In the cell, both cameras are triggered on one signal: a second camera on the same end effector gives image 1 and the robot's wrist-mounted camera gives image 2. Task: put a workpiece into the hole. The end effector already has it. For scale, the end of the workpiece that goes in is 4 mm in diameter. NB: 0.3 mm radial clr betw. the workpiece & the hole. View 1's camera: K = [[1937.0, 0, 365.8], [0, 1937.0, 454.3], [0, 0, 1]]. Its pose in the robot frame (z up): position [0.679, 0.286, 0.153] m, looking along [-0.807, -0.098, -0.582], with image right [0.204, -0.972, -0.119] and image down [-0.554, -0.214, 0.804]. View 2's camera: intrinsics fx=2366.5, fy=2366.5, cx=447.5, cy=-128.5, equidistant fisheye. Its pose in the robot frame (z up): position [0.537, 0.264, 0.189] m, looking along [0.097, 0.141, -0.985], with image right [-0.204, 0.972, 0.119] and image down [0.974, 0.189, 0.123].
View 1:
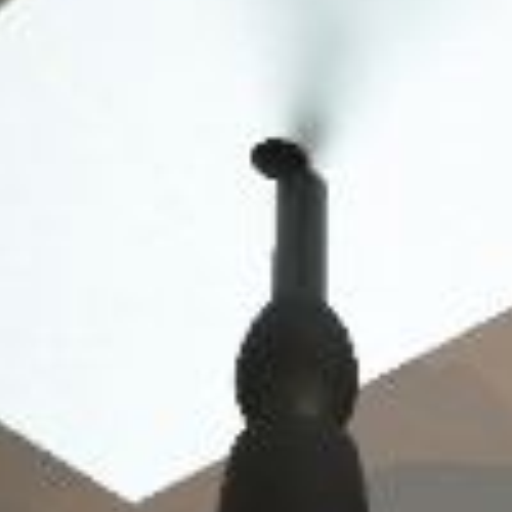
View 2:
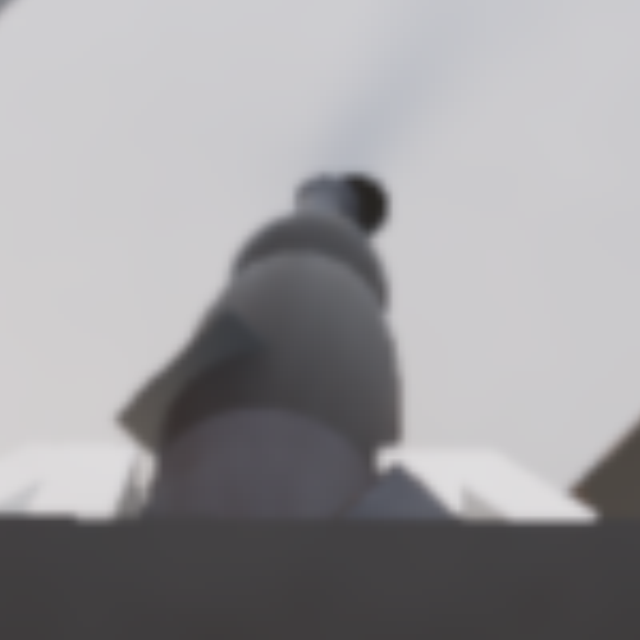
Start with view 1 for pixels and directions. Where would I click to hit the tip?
(301, 186)
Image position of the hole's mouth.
(279, 160)
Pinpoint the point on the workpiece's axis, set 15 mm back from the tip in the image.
(297, 341)
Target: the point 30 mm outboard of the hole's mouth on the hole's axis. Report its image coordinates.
(214, 483)
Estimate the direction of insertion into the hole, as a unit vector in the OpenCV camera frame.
[0.12, -0.80, 0.58]
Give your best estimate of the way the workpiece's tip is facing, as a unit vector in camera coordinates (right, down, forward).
[0.00, -0.81, 0.59]
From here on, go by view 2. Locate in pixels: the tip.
(324, 205)
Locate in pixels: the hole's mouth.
(354, 208)
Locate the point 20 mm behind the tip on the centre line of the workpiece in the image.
(305, 305)
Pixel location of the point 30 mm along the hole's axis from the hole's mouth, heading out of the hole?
(404, 368)
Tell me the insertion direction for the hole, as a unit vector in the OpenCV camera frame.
[-0.12, -0.12, 0.99]
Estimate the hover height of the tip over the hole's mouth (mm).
1.8
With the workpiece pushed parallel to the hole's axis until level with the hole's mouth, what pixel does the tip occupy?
(322, 197)
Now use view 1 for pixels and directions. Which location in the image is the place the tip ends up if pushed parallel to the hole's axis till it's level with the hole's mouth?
(304, 169)
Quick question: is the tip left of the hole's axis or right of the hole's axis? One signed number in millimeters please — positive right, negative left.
+2.0
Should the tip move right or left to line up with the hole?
left
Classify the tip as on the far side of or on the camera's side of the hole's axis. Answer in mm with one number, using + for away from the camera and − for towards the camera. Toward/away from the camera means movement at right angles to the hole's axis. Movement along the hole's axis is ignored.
+0.4
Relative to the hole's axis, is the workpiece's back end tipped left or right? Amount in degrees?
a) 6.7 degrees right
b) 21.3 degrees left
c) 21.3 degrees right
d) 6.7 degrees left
a
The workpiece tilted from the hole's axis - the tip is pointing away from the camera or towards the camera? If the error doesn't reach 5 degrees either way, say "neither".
neither
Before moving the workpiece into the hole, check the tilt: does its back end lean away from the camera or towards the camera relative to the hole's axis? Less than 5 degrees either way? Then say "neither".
neither
